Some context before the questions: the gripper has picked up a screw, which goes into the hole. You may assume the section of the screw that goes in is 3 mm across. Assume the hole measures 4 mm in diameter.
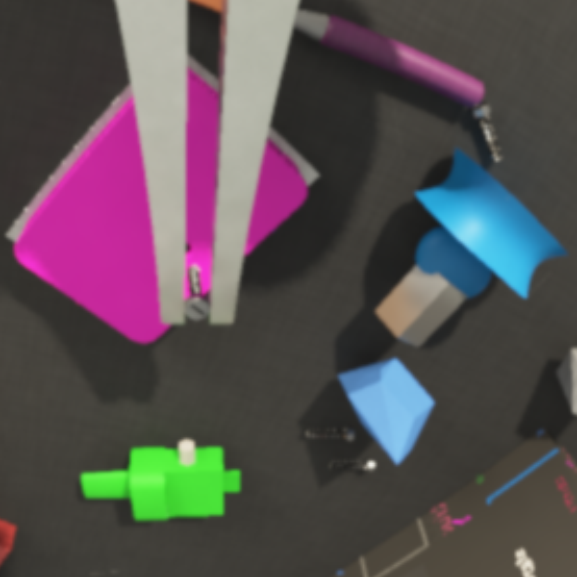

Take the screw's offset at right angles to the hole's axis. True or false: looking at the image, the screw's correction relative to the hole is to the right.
False
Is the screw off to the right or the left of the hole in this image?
The right
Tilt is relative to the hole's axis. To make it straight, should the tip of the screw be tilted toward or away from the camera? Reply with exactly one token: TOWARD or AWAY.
AWAY
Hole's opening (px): [183, 250]
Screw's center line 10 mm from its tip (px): [195, 292]
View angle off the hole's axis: 25 degrees
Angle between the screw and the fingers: 76 degrees
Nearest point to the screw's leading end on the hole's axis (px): [184, 270]
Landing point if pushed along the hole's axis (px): [192, 249]
